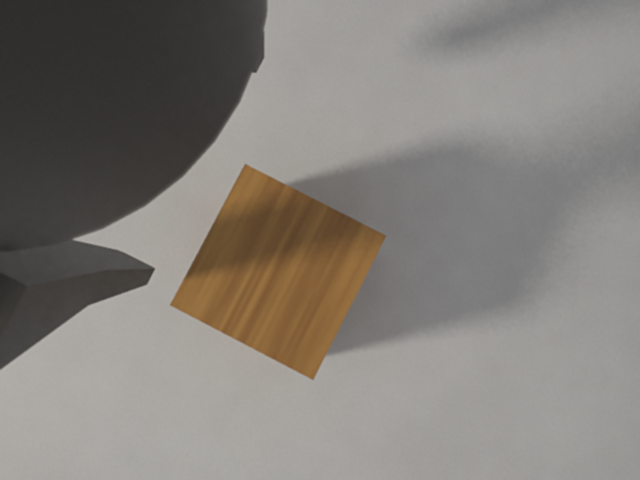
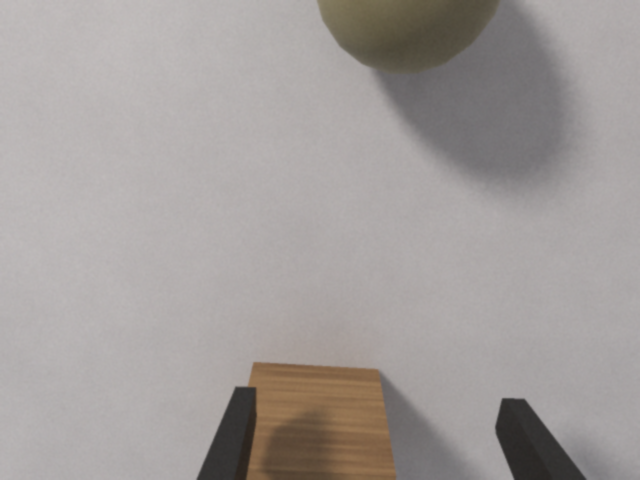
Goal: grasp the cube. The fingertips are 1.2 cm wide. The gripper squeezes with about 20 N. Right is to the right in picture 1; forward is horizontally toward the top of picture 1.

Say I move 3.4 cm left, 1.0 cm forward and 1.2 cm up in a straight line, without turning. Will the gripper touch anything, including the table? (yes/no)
no
